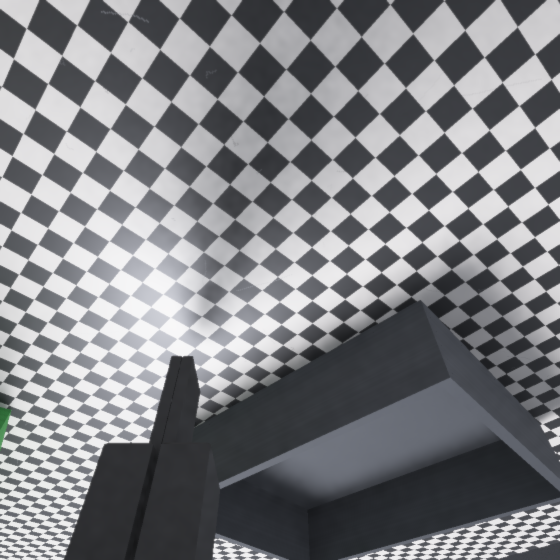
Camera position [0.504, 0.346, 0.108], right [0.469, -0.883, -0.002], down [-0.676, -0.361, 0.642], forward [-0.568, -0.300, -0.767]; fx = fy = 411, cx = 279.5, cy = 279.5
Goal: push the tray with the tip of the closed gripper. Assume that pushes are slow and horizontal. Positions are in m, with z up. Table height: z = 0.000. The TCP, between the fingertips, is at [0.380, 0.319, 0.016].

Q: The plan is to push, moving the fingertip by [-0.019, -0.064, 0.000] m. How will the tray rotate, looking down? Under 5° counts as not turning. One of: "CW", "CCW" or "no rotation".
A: no rotation
